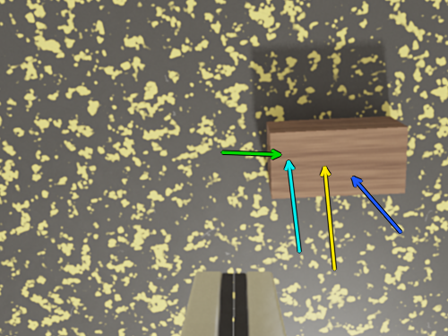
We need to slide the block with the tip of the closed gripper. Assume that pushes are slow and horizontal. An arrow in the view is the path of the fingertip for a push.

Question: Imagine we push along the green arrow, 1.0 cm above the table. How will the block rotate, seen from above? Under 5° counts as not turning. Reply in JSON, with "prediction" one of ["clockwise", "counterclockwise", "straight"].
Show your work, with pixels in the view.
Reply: The push goes from (222, 152) to (279, 154).
In the view, it goes mostly right.
The center of mass is at (333, 156).
The push's line passes through the center of mass.
Pushing right, through the center of mass, slides it with almost no turn.
Answer: {"prediction": "straight"}
